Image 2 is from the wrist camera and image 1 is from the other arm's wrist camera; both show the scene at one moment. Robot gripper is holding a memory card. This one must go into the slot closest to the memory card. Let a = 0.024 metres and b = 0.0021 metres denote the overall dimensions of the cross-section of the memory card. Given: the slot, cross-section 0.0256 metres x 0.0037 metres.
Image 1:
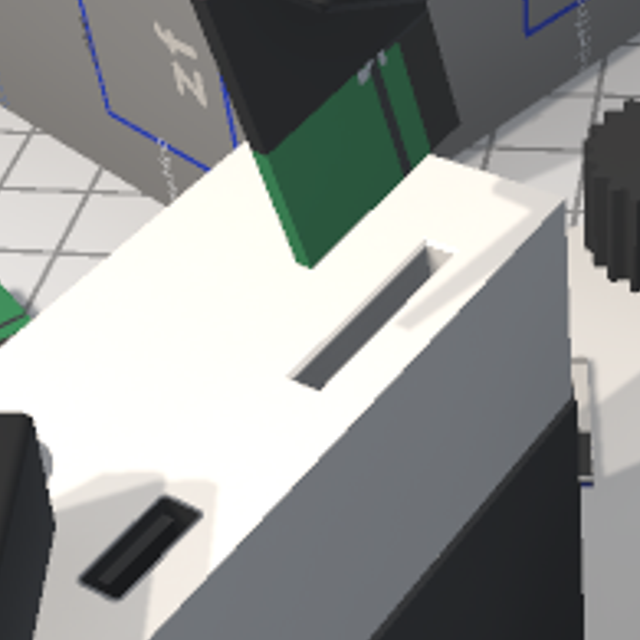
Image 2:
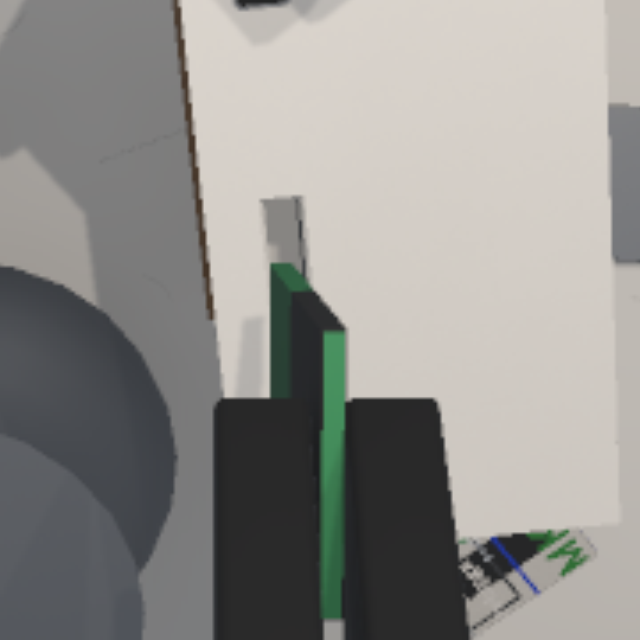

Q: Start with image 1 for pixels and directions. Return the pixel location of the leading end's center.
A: (381, 193)
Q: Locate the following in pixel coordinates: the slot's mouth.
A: (375, 311)
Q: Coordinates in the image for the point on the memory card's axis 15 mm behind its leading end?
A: (340, 74)
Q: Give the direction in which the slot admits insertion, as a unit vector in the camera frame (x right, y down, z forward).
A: [0.09, 0.72, 0.69]
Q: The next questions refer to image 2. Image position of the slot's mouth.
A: (293, 320)
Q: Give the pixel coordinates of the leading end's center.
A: (280, 387)
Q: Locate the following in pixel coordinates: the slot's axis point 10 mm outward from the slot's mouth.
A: (298, 354)
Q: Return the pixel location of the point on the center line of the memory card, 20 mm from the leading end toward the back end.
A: (310, 440)
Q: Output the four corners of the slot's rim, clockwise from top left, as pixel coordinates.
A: (263, 203), (299, 199), (321, 431), (286, 435)
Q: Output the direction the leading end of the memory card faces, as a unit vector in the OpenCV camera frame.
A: [-0.10, -0.23, 0.97]
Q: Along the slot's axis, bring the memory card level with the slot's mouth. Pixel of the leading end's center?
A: (272, 331)
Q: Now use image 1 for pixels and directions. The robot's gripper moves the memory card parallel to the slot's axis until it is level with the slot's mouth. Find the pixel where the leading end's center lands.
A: (396, 312)
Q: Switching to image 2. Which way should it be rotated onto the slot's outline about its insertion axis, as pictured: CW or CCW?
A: CCW
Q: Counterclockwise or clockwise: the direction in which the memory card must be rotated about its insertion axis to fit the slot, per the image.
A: counterclockwise
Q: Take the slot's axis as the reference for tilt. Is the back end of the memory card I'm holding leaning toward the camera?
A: Yes.
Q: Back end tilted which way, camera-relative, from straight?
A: Toward the camera.
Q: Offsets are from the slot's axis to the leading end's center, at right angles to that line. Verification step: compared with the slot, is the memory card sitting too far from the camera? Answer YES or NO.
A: YES
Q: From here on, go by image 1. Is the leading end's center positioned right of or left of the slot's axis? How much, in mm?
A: 2.3 mm right
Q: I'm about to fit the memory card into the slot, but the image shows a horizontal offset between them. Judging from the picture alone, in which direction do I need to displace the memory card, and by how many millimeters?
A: Left, 2.3 mm.
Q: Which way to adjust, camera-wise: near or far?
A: Far.
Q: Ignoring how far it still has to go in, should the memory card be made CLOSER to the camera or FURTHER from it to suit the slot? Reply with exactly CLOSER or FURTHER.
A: FURTHER
